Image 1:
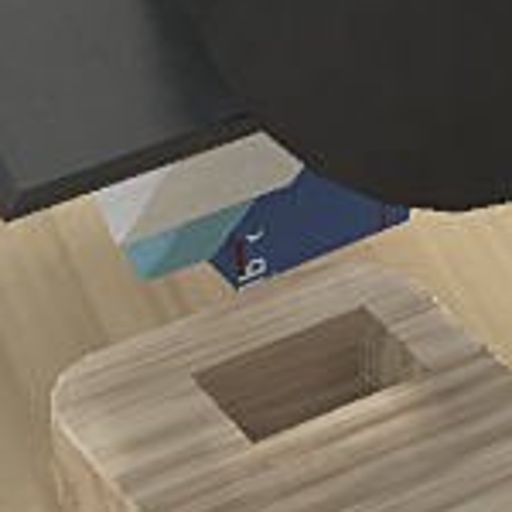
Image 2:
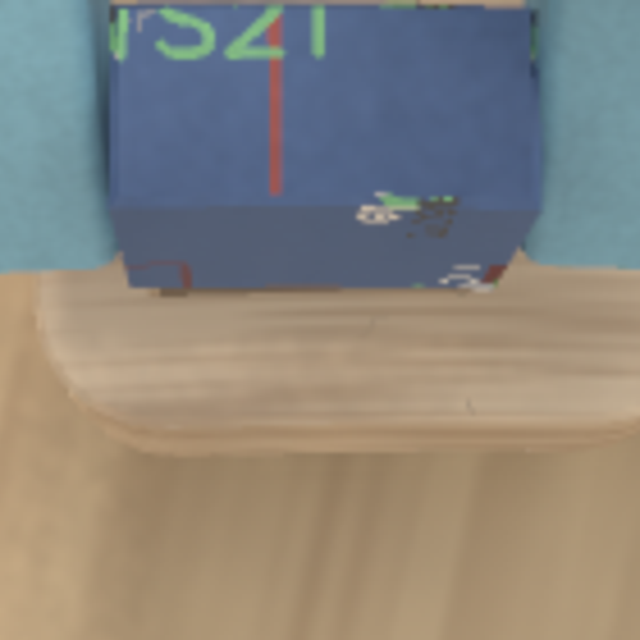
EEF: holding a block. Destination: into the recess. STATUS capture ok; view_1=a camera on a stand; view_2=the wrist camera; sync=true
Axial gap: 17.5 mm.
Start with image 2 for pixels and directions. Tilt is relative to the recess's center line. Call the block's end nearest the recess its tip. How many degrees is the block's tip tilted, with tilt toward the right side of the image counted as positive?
-2.4°
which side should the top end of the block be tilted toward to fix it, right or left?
left
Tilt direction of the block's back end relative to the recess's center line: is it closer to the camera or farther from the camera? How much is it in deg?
1.8° closer
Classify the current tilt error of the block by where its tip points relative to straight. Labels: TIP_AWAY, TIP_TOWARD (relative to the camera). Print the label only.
TIP_AWAY
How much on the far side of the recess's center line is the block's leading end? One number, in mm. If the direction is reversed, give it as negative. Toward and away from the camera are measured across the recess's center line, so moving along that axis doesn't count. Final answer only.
-5.0
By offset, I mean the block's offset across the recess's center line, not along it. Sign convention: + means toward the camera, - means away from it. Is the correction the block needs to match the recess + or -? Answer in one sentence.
The correction is -.
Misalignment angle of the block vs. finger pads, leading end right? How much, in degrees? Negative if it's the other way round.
-2.4
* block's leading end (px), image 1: (295, 231)
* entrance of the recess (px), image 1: (310, 373)
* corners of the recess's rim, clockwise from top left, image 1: (189, 375), (364, 305), (431, 370), (253, 443)
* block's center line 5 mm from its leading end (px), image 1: (295, 195)
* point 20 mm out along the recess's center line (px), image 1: (318, 238)
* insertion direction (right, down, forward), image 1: [0.07, 0.72, 0.69]
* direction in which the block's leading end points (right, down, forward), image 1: [0.12, 0.72, 0.68]
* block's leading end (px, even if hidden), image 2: (311, 199)
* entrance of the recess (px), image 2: (316, 203)
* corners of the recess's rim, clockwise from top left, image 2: (146, 124), (483, 117), (488, 290), (148, 297)
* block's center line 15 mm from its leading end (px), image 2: (321, 132)
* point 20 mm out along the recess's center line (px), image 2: (315, 115)
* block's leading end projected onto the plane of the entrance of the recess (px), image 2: (312, 268)
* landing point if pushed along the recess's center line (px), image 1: (289, 347)
